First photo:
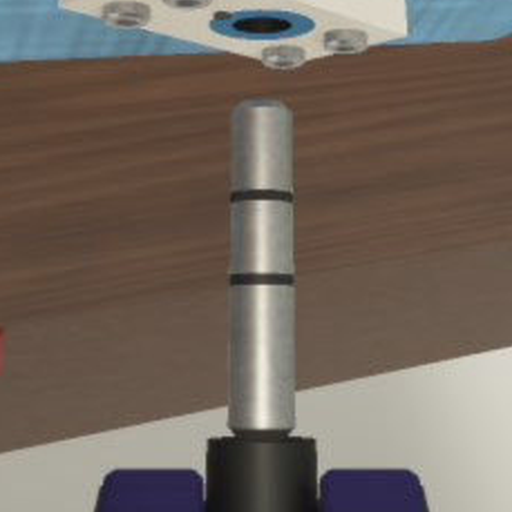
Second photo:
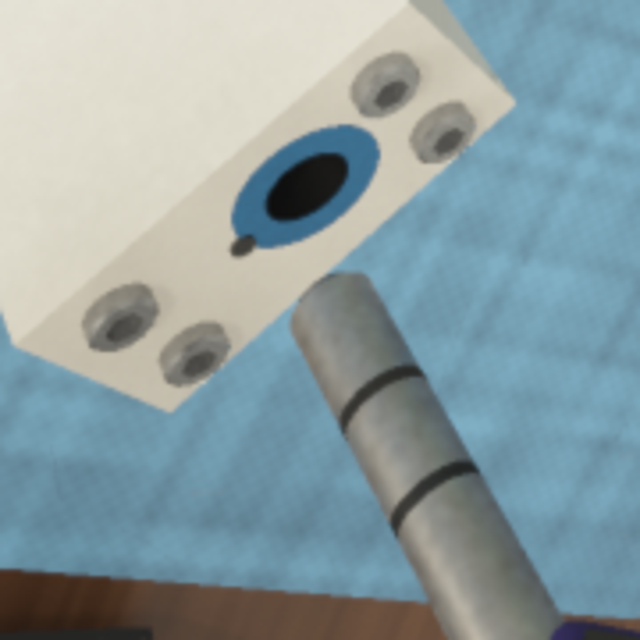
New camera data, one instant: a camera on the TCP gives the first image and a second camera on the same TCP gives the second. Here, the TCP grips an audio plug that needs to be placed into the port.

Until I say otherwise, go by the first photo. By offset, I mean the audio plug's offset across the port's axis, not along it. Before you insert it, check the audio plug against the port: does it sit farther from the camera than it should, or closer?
Closer
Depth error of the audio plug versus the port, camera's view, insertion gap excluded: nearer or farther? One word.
nearer
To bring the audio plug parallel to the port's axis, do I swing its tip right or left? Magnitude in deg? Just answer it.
0°
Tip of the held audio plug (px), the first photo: (261, 103)
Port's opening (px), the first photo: (262, 25)
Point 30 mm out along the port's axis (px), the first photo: (262, 324)
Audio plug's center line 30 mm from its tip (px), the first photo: (261, 439)
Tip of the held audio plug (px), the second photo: (325, 294)
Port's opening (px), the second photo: (307, 186)
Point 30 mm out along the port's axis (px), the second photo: (504, 536)
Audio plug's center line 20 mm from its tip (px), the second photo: (460, 545)
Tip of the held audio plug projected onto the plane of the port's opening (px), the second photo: (272, 197)
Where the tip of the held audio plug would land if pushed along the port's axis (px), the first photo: (261, 17)
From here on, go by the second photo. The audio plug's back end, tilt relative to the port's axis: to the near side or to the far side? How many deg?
0°
